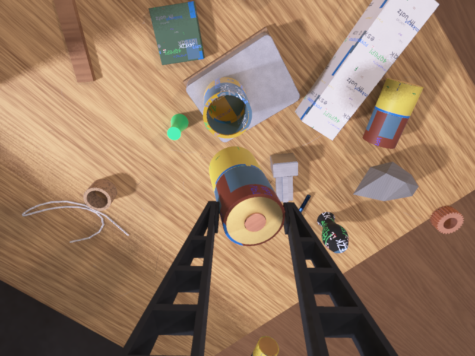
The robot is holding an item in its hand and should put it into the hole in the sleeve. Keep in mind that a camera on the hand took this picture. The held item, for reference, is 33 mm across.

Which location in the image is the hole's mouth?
[227, 116]
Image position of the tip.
[232, 168]
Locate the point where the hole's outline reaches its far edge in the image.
[230, 135]
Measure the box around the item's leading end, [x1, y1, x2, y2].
[208, 146, 256, 189]
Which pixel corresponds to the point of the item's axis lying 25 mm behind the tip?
[240, 186]
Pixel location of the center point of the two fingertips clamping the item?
[250, 208]
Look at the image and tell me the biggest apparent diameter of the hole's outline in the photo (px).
42
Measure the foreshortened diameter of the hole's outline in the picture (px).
40
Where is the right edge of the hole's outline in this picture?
[248, 113]
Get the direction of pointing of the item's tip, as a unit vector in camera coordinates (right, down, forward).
[-0.20, -0.47, 0.86]
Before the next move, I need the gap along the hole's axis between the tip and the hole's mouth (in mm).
55.2
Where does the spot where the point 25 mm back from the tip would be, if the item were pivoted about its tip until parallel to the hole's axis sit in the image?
[235, 188]
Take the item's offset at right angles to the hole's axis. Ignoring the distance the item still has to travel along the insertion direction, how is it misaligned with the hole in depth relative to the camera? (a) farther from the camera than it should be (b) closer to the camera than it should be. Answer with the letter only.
a
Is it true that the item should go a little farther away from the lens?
No
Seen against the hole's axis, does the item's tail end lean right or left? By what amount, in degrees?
7° right
